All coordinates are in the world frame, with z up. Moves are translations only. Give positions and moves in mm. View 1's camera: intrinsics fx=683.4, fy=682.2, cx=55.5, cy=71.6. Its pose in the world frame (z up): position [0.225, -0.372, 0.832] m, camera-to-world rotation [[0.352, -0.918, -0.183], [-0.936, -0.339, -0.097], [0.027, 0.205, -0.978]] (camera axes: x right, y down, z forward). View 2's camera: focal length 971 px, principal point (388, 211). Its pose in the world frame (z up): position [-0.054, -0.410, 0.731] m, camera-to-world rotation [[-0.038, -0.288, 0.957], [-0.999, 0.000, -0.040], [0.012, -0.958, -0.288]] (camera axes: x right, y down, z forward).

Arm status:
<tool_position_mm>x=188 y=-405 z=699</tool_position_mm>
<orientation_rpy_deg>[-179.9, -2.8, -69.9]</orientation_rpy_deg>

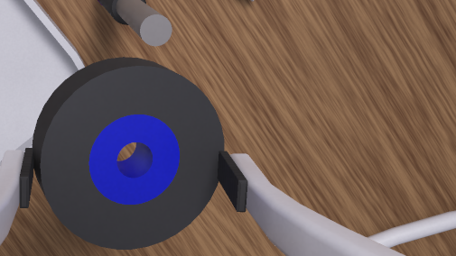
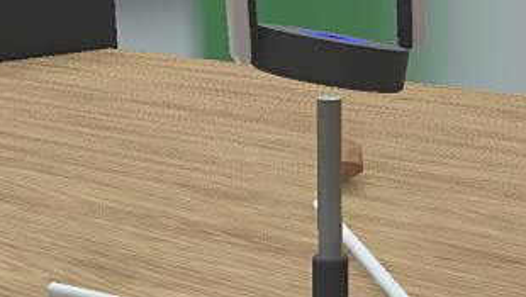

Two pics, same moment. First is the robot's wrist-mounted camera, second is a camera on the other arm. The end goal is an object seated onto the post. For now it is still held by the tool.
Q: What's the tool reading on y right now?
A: -405
